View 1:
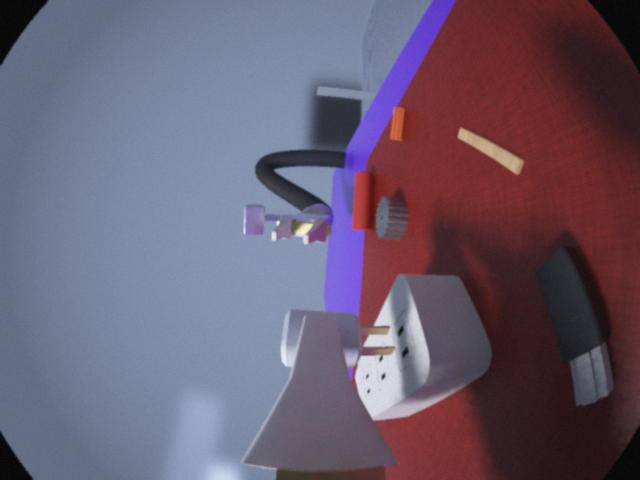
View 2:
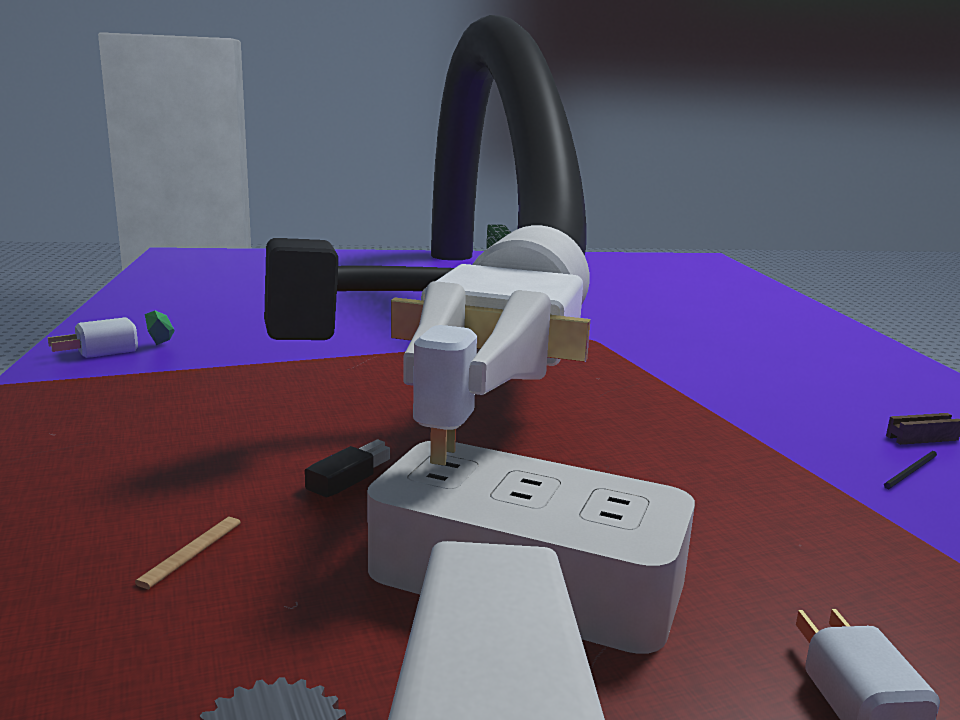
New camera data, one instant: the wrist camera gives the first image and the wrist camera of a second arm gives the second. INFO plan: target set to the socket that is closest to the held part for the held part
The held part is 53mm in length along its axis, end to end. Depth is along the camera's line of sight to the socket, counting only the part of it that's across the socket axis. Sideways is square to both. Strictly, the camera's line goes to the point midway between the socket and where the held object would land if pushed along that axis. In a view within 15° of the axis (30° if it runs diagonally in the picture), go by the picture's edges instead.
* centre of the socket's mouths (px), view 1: (402, 341)
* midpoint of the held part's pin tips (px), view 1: (391, 340)
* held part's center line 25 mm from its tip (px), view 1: (342, 340)
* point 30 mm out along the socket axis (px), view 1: (345, 342)
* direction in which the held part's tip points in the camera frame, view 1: [1.00, 0.07, 0.03]
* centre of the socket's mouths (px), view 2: (443, 470)
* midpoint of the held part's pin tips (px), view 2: (442, 457)
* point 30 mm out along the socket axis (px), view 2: (445, 403)
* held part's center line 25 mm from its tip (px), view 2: (444, 401)
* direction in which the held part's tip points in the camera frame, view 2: [-0.04, 0.95, 0.32]
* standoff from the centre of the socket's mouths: 6.3 mm
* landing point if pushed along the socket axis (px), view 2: (442, 471)
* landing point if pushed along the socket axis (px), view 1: (402, 339)

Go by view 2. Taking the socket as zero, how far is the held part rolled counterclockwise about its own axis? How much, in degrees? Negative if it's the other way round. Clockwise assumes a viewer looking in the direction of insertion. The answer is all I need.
6

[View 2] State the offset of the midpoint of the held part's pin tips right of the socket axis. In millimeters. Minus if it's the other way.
-0.4

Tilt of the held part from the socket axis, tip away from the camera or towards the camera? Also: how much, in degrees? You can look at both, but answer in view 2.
0 degrees
